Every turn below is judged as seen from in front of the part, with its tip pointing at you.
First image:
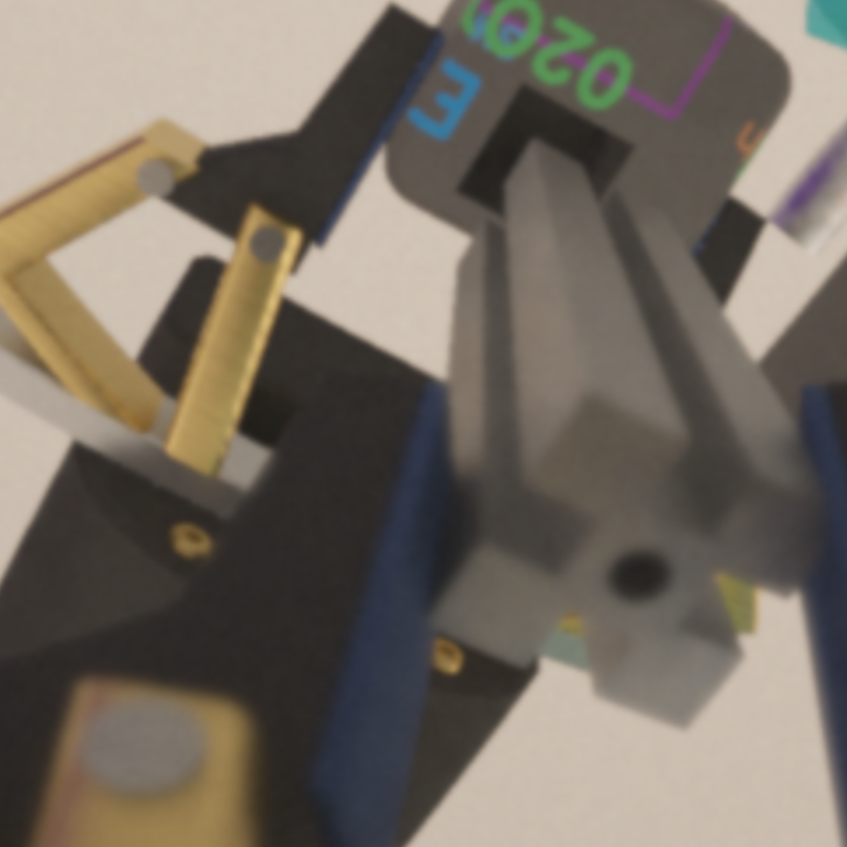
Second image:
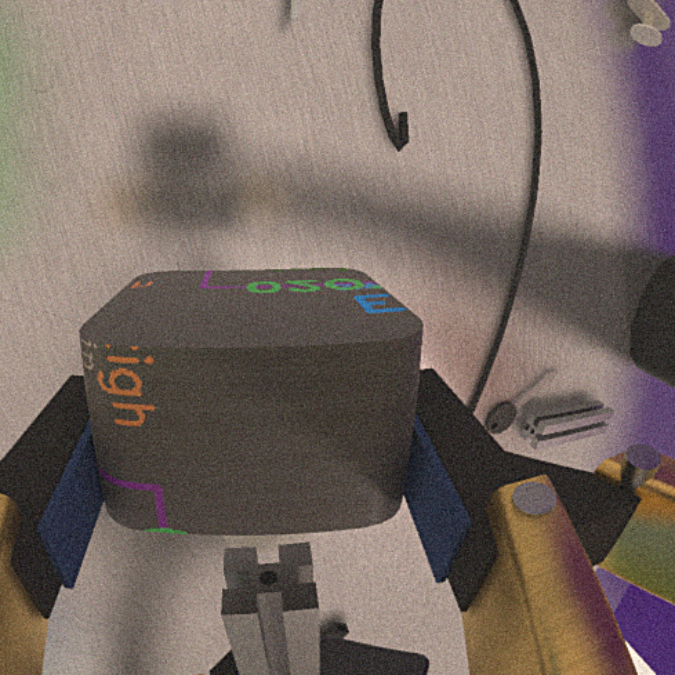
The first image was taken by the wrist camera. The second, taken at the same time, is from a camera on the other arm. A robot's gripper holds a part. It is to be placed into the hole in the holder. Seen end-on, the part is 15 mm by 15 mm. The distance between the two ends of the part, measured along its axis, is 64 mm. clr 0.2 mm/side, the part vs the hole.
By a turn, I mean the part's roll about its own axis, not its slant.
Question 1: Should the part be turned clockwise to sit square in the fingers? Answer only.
yes
